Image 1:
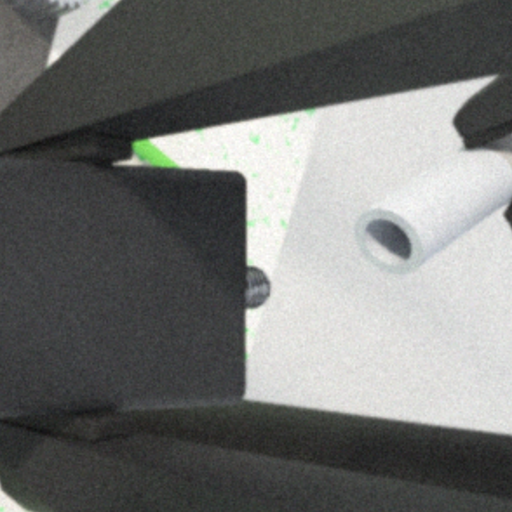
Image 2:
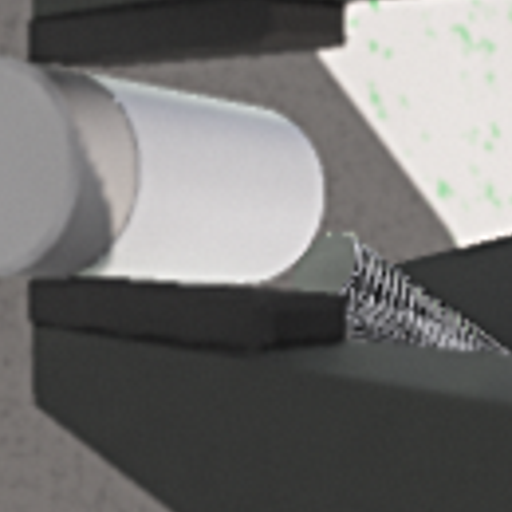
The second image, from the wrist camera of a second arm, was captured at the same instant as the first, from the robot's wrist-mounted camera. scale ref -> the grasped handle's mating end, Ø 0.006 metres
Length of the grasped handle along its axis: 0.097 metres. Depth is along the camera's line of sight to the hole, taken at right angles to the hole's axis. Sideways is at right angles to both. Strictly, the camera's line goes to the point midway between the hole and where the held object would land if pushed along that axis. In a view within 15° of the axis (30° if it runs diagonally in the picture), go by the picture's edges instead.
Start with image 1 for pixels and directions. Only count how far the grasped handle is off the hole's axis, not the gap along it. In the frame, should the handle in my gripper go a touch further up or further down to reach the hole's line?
down
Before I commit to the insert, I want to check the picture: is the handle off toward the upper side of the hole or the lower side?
It's off toward the upper side in the picture.
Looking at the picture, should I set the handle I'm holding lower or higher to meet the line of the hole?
lower
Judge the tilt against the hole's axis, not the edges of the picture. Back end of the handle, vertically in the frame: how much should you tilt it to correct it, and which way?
19°, down
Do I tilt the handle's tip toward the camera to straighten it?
Yes.
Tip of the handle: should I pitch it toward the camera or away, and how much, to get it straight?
Toward, 26°
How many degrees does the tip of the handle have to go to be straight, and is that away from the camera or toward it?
26°, toward the camera
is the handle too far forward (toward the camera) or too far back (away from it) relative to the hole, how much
too far back, 3 mm
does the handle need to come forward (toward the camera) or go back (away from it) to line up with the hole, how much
forward, 3 mm
